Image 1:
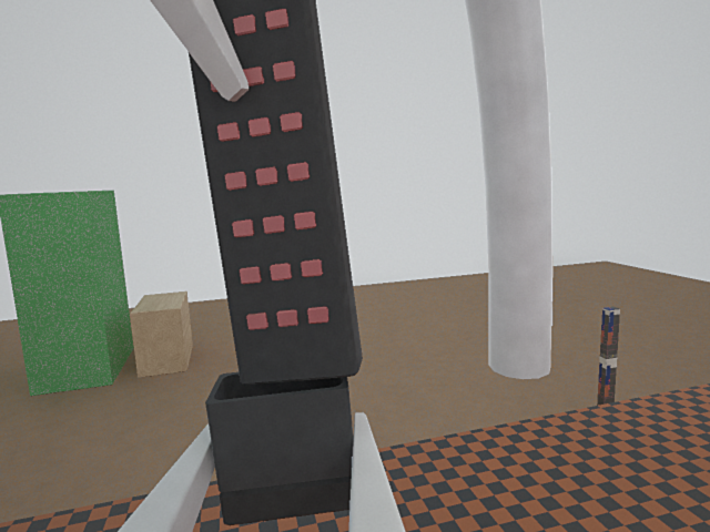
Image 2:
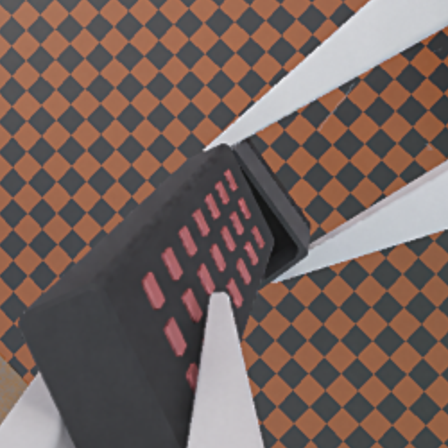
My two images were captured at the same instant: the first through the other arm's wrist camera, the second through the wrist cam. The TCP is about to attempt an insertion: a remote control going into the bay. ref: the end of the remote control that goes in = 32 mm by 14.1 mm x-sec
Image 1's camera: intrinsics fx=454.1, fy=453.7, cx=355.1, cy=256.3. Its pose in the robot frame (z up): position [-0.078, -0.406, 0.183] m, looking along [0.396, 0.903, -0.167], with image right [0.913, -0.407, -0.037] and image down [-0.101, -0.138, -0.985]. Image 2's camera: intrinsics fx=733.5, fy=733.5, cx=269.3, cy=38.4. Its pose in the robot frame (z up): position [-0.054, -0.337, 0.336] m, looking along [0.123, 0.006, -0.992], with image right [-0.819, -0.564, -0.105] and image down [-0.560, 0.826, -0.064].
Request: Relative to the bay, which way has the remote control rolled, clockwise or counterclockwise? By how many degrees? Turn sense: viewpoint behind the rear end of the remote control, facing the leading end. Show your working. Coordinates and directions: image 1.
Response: Across its leading end, its midline runs from [250, 376] to [358, 367]
Matched to the bay, that would run from [247, 380] to [358, 363]
So it's rolled about 11° clockwise
Final answer: clockwise, 11°
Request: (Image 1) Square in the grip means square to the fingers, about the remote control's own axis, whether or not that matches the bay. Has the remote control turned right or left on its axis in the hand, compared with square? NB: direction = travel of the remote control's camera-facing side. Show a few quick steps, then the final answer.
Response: Across its leading end, its midline runs from [250, 376] to [358, 367]
Square in the fingers, that would run from [260, 368] to [351, 375]
So it's rolled about 22° right
Final answer: right
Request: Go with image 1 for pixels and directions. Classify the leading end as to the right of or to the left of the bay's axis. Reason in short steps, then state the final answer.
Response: Leading end at [303, 372], bay at [280, 380]
Gap along the axis ≈ 1.6 mm
Pushed straight in, it lands at [304, 377]
Its miss has a component of 24.0 px right
Scale that way ≈ 3.71 px/mm
Offset = 24.0 / 3.71 = 6.5 mm
Final answer: right
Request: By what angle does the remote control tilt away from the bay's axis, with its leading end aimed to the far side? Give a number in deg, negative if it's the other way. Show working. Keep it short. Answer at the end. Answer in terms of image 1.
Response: If it were straight, the remote control would be seen about 67° from end-on
It's seen about 71° from end-on
Its rear end leans 71 - 67 = 4° to the far side, so its leading end points to the near side
Final answer: -4
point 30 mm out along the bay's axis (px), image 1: [267, 273]
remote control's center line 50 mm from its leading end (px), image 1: [277, 189]
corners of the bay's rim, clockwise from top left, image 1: [224, 375], [340, 362], [342, 386], [211, 401]
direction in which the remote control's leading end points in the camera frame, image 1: [0.13, 0.99, 0.10]
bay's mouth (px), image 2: [244, 219]
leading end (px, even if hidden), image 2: [229, 202]
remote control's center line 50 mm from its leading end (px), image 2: [189, 266]
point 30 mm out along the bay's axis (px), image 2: [230, 247]
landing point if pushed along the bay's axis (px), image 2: [230, 201]
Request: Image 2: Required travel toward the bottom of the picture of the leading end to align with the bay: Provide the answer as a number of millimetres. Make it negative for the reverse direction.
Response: 5.1
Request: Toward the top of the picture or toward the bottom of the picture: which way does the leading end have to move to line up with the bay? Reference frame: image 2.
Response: down
